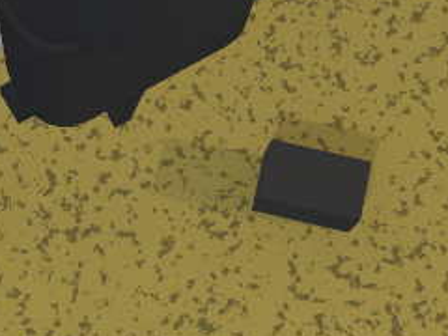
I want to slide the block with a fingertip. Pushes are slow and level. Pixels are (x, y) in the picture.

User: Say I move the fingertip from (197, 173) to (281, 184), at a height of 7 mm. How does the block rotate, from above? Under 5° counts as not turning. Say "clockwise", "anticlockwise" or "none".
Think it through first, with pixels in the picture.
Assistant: In the picture, it goes mostly right.
The center of mass is at (310, 186).
The push's line passes through the center of mass.
Pushing right, through the center of mass, slides it with almost no turn.
Answer: none
